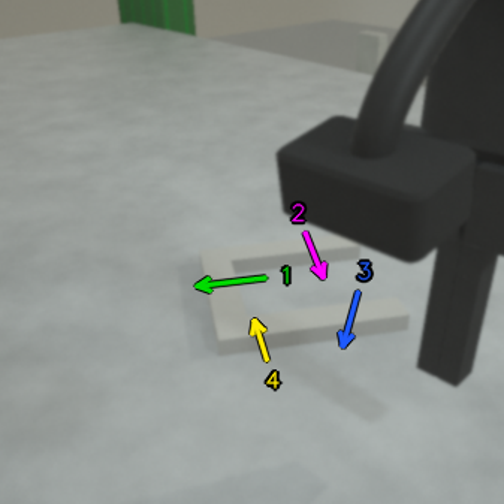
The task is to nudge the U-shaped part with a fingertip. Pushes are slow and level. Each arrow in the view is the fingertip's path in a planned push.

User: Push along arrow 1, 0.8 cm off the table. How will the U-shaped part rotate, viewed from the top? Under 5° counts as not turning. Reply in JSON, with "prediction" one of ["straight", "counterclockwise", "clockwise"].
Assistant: {"prediction": "counterclockwise"}
